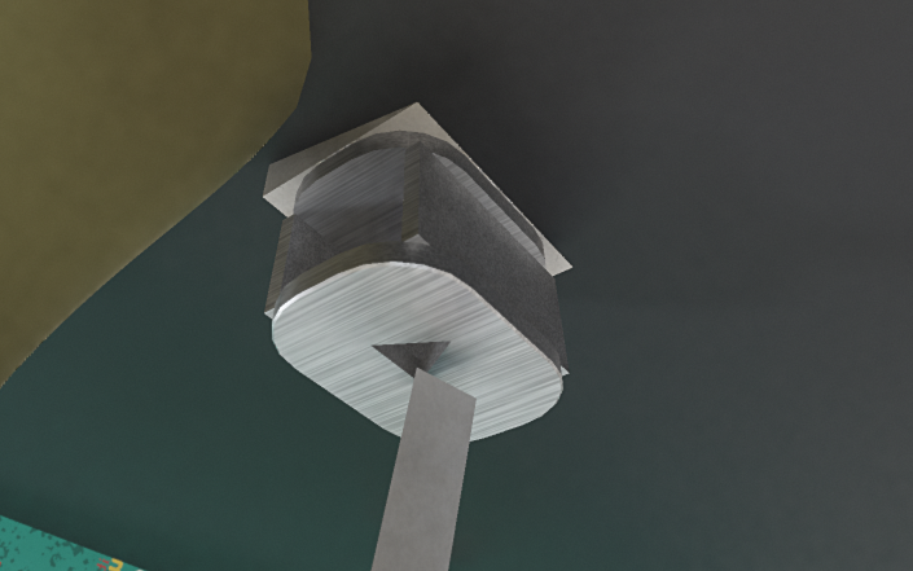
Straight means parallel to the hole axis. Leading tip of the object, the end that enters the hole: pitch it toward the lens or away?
Away

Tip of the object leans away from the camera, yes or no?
No

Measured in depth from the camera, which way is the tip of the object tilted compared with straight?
Toward the camera

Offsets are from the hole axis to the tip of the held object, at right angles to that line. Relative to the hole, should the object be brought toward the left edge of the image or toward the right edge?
It should be brought toward the left edge.

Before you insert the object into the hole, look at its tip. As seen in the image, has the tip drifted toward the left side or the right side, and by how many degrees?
The right side, 10.8 degrees

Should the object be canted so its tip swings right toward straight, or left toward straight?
Left

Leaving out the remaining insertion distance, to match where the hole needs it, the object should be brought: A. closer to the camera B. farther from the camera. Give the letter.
A

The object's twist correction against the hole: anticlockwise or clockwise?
The twist correction is anticlockwise.

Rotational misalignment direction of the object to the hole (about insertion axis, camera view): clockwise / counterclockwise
clockwise
